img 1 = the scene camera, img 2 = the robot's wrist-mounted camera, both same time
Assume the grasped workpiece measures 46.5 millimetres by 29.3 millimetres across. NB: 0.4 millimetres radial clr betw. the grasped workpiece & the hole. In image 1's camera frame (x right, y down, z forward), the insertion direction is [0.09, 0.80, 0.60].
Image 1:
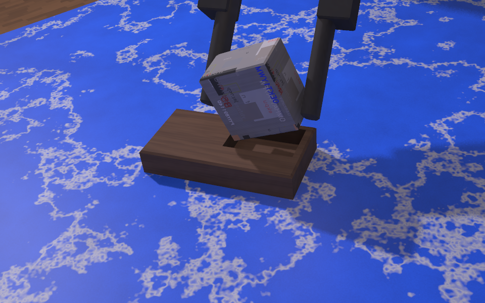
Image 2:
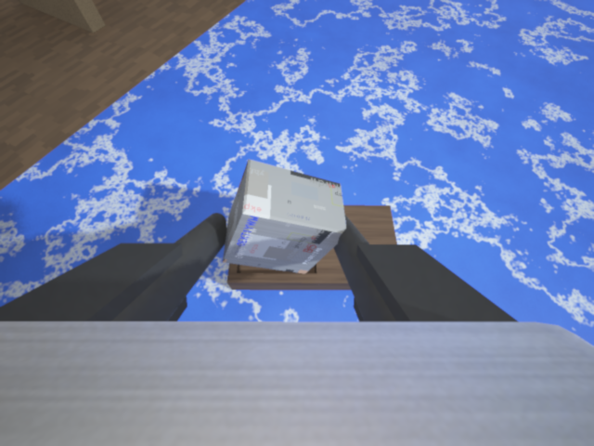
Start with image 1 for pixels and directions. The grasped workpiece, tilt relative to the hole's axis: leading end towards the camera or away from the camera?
towards
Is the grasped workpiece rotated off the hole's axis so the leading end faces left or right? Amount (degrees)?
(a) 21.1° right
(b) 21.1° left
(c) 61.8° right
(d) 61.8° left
a
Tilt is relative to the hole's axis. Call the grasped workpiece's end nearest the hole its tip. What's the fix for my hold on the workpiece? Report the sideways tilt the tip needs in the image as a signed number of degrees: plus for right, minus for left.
-21.1°
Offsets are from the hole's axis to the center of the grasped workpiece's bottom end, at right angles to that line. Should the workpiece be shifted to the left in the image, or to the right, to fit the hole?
It should be shifted to the left.
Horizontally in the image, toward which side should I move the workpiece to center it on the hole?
The left.
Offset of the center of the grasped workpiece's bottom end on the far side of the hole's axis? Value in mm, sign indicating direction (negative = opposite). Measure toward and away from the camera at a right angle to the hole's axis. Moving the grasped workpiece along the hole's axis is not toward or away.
-0.2
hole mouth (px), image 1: (264, 137)
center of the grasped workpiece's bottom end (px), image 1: (273, 122)
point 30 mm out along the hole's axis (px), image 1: (261, 98)
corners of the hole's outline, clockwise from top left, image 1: (239, 120), (306, 130), (292, 157), (222, 146)
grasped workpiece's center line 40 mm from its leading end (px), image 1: (245, 70)
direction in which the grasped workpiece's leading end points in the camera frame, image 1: [0.45, 0.75, 0.49]
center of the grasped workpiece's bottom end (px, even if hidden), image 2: (266, 245)
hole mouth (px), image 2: (277, 249)
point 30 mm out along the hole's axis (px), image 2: (275, 227)
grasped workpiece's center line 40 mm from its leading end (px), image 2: (291, 206)
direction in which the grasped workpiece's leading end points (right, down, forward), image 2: [-0.37, 0.51, 0.78]
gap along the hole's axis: 12.0 mm
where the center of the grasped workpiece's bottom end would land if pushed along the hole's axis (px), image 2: (267, 252)
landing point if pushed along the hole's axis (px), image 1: (274, 137)
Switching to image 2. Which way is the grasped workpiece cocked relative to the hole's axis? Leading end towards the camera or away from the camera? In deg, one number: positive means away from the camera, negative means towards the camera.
-1.3
